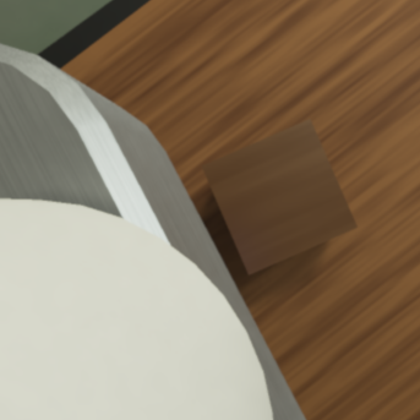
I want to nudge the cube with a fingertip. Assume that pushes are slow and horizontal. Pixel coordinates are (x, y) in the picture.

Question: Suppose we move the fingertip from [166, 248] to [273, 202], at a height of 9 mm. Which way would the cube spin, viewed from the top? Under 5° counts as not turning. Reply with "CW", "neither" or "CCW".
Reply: neither
